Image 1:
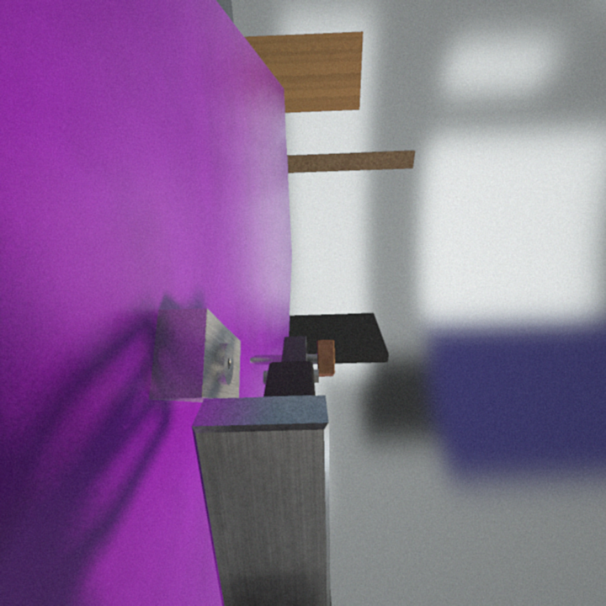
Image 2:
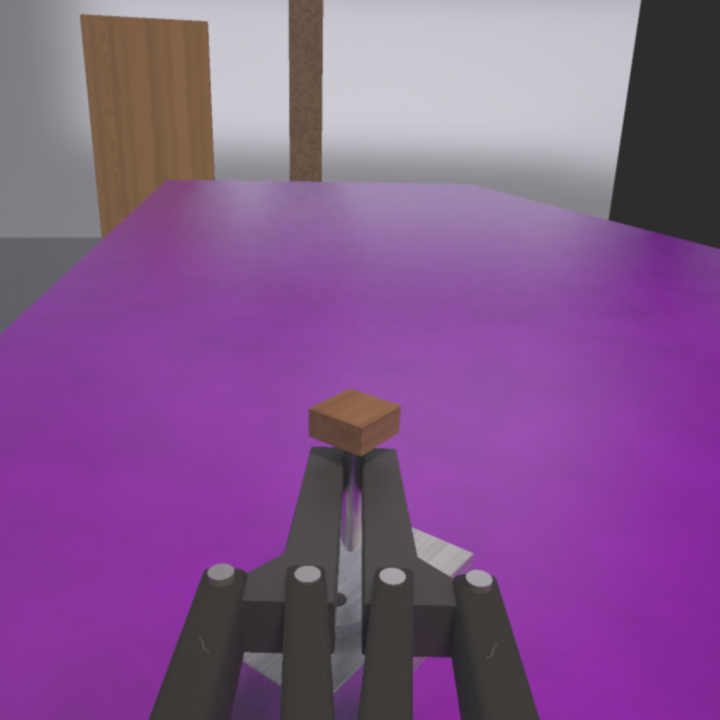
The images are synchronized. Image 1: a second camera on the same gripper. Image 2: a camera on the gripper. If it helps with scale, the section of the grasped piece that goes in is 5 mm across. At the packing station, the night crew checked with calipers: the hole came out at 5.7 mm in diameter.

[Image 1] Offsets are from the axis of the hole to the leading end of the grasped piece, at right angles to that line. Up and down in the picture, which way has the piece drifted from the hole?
Up

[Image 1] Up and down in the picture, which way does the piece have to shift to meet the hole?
Down

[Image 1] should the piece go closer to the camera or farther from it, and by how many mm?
closer to the camera, 9.8 mm

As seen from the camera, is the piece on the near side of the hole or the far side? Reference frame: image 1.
far
